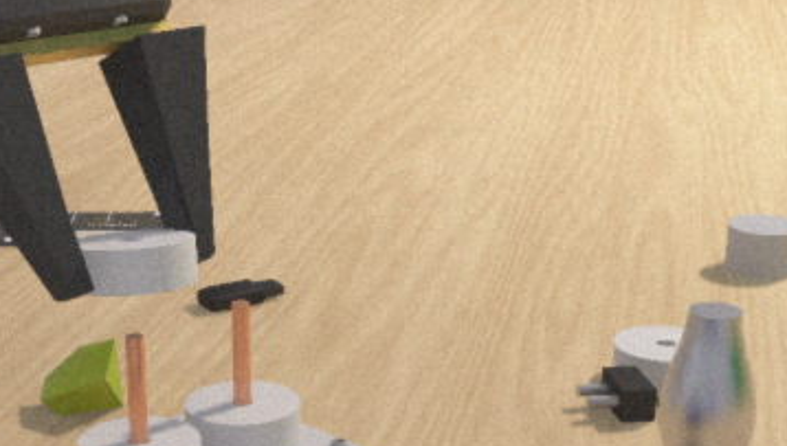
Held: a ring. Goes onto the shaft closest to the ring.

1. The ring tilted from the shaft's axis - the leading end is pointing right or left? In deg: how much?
Right, 2.1°

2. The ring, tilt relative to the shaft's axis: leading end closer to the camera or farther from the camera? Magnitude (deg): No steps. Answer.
Closer, 8.3°
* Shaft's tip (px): (134, 336)
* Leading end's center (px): (134, 284)
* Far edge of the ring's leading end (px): (134, 273)
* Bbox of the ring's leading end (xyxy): [70, 272, 198, 296]
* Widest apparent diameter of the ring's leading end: 128 px
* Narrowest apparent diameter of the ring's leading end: 22 px
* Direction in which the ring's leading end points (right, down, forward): [0.05, 0.98, 0.20]
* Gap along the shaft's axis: 18 mm
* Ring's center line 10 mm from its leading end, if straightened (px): (133, 255)
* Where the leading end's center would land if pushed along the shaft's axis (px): (137, 337)
